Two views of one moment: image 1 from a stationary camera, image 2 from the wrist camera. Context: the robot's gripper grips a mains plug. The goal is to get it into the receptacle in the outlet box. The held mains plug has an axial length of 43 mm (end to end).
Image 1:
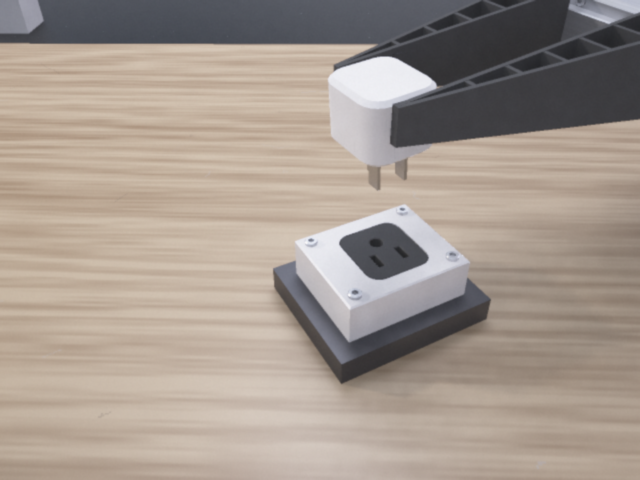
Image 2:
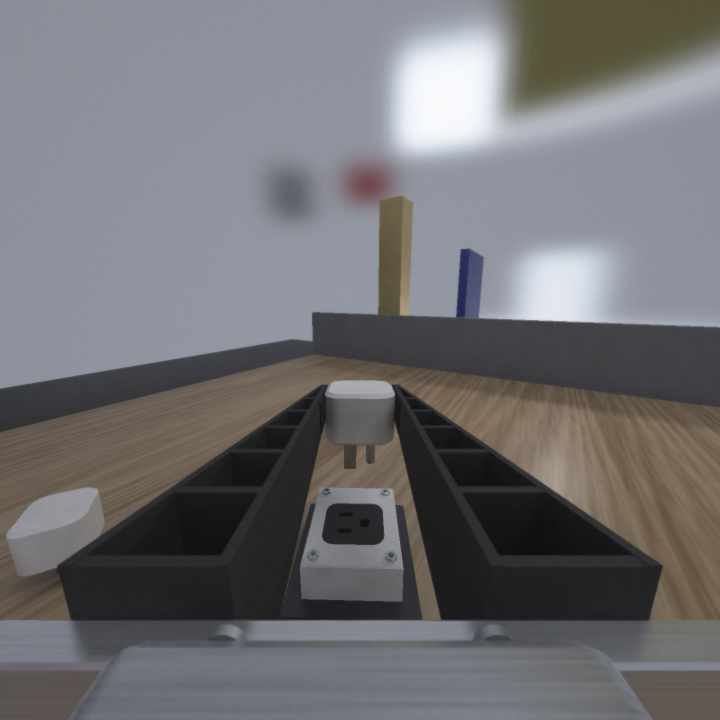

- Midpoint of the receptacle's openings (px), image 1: [383, 249]
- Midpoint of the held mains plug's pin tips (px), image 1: [380, 176]
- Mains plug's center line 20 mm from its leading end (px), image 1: [380, 133]
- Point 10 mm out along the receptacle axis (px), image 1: [384, 231]
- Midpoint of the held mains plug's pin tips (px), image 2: [359, 462]
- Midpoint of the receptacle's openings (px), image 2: [353, 522]
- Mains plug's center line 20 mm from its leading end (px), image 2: [359, 427]
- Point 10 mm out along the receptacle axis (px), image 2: [353, 506]
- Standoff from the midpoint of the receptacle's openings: 37 mm
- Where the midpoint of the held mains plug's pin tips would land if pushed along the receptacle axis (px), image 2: [359, 520]
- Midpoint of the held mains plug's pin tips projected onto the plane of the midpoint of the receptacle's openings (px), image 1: [376, 246]
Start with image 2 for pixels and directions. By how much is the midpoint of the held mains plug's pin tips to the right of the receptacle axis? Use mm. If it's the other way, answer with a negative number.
3
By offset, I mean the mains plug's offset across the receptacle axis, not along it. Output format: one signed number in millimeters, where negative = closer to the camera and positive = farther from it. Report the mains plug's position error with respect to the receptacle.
1
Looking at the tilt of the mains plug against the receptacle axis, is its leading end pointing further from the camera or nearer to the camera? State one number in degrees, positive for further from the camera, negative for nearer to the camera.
-3
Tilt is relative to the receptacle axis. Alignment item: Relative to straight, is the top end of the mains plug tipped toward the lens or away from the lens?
The top end is tipped 3° away from the lens.
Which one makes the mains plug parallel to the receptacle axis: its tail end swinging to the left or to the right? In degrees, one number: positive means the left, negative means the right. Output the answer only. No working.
0
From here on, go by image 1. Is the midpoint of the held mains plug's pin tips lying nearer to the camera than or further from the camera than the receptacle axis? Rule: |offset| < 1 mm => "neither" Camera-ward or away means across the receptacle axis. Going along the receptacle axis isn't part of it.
Further
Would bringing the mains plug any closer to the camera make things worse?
No
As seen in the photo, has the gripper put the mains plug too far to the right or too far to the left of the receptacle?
It has put it too far to the left.
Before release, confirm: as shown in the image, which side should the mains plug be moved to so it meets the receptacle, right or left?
Right
